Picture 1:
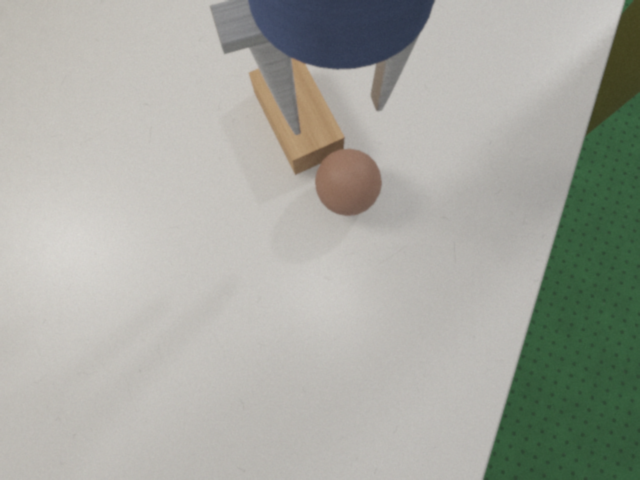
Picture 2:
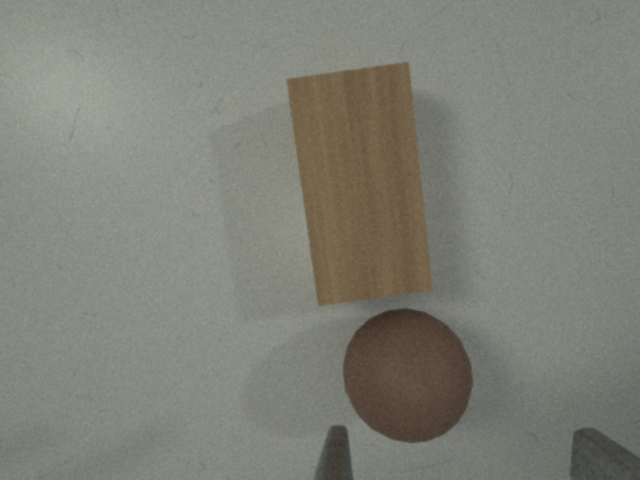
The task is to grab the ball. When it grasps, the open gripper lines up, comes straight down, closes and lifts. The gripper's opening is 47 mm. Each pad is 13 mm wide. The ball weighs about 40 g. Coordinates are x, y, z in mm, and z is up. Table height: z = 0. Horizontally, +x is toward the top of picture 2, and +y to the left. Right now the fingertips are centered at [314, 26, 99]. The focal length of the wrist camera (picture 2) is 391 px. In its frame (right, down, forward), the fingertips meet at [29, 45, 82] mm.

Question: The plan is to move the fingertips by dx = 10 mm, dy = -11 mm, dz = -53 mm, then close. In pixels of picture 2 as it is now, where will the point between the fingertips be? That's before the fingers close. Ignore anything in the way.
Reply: [436, 325]

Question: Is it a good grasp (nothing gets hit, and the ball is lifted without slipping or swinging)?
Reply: No
